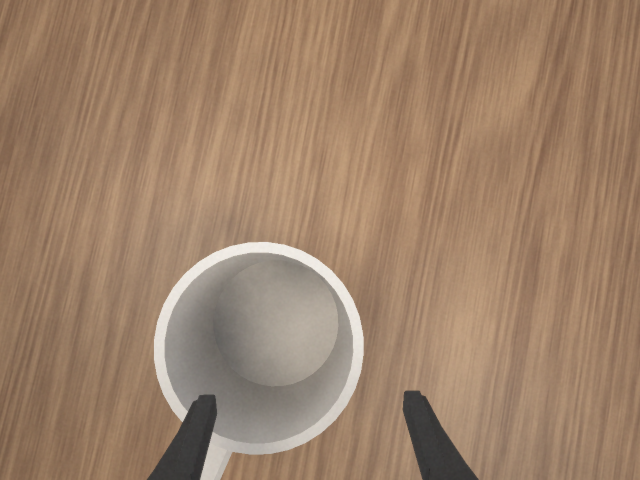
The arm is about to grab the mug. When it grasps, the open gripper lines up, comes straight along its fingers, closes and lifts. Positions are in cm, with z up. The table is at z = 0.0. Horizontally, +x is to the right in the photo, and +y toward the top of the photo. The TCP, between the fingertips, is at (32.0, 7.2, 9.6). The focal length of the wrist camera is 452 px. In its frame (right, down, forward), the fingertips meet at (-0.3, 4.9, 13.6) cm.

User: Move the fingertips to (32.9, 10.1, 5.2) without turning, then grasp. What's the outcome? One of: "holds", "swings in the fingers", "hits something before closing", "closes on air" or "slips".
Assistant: holds

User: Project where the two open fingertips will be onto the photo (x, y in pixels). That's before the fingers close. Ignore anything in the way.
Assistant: (261, 299) and (399, 296)

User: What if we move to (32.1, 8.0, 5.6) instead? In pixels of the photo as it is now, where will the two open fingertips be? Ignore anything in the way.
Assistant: (239, 352) and (383, 349)

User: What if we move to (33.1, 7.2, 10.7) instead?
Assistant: (248, 415) and (450, 410)

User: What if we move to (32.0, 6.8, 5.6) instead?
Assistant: (237, 383) and (381, 381)

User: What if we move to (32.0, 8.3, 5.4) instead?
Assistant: (238, 345) and (380, 343)

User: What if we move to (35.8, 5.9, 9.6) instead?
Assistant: (344, 447) and (529, 443)

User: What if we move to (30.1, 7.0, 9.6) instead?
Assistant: (150, 409) and (338, 405)

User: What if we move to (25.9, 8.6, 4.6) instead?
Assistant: (92, 334) and (230, 331)

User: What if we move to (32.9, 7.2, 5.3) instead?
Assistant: (261, 372) and (402, 369)
